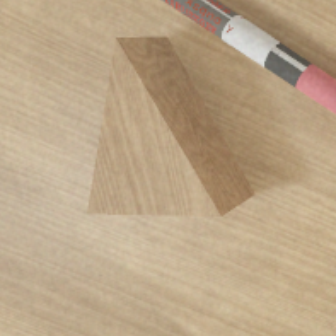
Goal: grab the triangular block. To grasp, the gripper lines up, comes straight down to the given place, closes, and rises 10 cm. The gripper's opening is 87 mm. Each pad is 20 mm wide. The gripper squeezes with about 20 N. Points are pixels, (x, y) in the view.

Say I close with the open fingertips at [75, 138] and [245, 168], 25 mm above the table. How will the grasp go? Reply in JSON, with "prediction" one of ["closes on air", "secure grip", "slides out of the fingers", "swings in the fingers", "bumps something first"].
{"prediction": "secure grip"}
